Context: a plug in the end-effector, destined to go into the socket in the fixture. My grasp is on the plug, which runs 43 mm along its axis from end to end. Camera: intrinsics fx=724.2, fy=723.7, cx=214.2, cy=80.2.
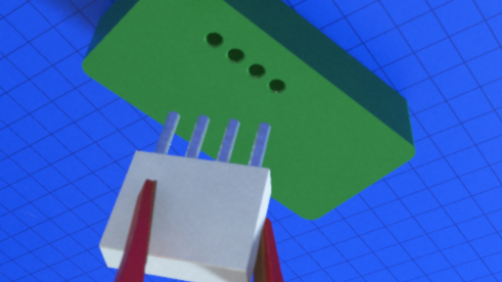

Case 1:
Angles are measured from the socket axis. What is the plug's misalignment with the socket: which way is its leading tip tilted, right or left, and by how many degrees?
Right, 7 degrees

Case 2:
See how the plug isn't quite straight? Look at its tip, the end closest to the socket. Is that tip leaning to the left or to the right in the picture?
Right

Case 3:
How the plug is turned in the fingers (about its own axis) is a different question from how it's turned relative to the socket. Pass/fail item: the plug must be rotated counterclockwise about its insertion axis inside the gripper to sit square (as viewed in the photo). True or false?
False

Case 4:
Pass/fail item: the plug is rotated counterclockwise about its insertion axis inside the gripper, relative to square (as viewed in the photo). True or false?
True

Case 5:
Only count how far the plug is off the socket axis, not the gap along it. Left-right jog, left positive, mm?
-5.3 mm

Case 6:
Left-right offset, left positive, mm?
5.3 mm

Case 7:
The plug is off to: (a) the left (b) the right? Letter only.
a

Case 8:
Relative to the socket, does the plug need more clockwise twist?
Yes.

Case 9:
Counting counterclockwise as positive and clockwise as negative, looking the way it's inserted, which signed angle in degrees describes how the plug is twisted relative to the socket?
44°

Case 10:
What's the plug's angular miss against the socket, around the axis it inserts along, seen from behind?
44 degrees counterclockwise

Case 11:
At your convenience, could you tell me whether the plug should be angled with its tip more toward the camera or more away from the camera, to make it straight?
Away

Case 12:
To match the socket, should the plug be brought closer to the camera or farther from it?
Farther
